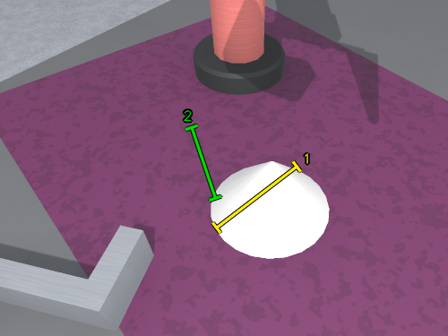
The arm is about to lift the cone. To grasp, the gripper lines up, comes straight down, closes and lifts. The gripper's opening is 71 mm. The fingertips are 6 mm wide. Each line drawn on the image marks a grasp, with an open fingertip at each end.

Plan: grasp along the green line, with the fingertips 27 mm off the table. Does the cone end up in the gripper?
No.
